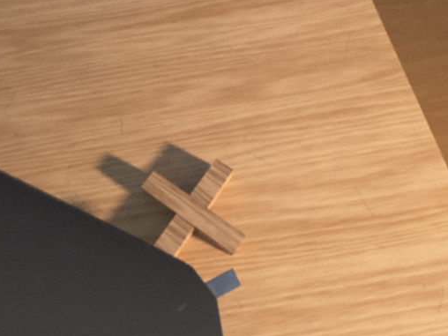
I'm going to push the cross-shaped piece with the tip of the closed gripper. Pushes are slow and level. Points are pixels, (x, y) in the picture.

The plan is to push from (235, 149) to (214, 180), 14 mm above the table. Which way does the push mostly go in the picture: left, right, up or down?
down

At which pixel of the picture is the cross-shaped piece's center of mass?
(192, 213)

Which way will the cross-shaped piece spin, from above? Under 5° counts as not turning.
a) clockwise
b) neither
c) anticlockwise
b
